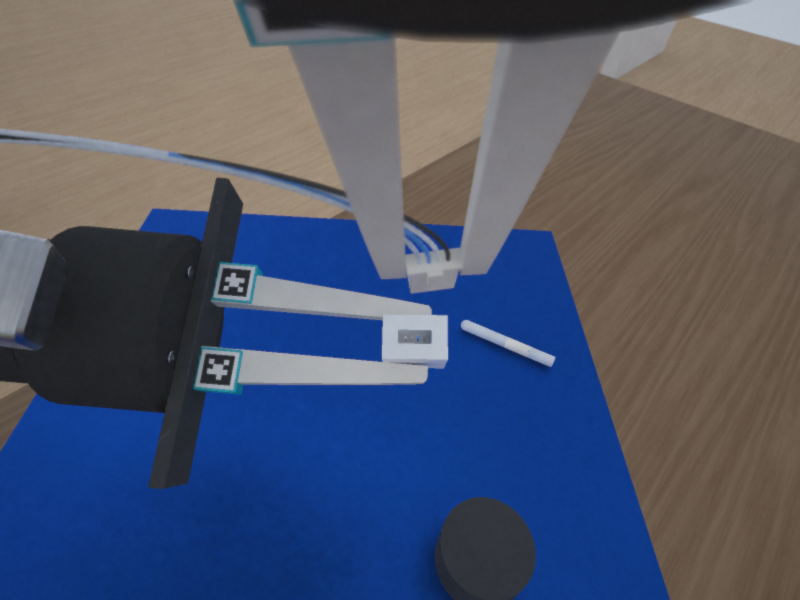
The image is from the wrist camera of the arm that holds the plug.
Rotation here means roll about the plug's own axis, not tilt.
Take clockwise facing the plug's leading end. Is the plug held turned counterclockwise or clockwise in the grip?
Clockwise
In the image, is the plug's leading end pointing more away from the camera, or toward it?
Away
